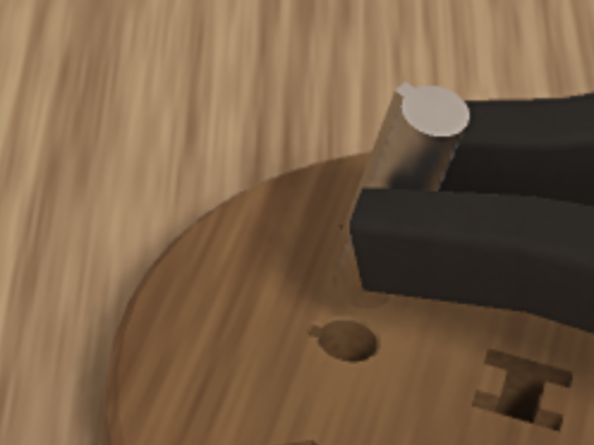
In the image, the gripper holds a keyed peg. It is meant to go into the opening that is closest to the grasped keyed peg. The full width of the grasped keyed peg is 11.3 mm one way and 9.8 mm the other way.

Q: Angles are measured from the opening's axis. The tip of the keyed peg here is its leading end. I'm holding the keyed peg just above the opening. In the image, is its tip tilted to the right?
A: No
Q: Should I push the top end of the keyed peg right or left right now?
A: Left
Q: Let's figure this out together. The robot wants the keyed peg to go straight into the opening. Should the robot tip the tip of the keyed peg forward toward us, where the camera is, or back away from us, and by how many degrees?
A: Forward toward us, 8 degrees.
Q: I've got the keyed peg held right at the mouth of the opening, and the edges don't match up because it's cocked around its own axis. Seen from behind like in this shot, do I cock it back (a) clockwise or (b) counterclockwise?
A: b
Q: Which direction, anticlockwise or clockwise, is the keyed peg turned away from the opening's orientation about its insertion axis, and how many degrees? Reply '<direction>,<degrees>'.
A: clockwise,23
